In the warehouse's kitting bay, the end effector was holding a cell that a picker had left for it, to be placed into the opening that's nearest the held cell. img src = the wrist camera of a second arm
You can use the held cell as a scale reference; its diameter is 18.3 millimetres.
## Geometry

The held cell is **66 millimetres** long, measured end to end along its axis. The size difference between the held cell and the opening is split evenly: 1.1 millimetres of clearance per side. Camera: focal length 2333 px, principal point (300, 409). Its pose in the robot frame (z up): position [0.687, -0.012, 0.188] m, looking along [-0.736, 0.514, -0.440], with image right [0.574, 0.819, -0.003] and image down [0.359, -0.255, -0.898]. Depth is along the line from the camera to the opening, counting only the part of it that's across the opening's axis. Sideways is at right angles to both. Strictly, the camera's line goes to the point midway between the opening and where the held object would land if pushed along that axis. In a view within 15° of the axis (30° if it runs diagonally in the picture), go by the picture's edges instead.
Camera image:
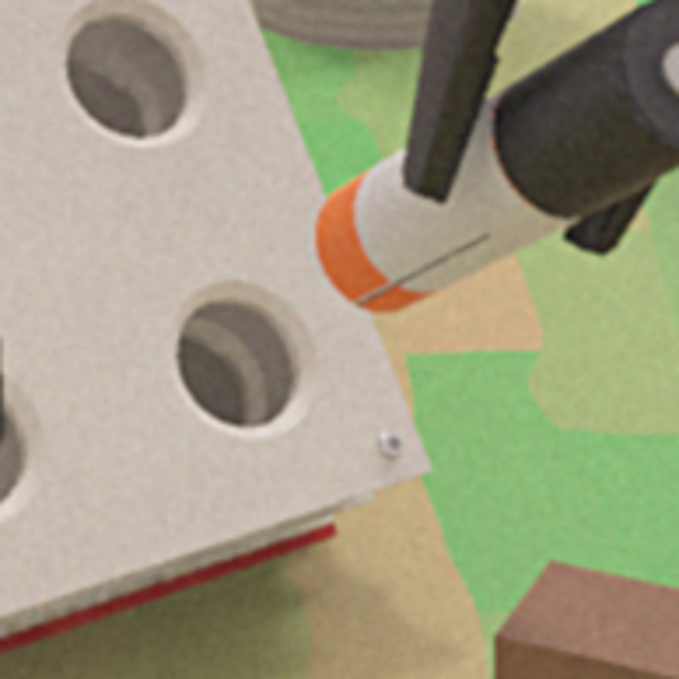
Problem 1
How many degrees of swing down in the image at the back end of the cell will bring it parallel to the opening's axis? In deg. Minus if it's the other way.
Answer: -3

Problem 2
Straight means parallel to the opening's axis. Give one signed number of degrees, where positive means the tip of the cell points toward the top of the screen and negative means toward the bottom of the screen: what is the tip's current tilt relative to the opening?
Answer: 3

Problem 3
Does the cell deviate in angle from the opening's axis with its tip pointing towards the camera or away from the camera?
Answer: towards

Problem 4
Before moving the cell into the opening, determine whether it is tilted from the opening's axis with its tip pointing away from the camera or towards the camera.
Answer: towards

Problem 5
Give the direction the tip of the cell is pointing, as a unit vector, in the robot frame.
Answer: [-0.81, -0.05, -0.58]

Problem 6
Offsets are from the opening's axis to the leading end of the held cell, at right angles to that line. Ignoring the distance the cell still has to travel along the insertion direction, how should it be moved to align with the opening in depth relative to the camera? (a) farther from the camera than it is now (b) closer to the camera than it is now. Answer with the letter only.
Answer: b

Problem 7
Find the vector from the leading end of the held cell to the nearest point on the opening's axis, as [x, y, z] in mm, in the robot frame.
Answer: [2.0, -2.2, -2.6]
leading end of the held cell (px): (371, 249)
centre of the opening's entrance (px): (244, 358)
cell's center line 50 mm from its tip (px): (599, 121)
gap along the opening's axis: 38.2 mm
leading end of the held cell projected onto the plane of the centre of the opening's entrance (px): (249, 334)
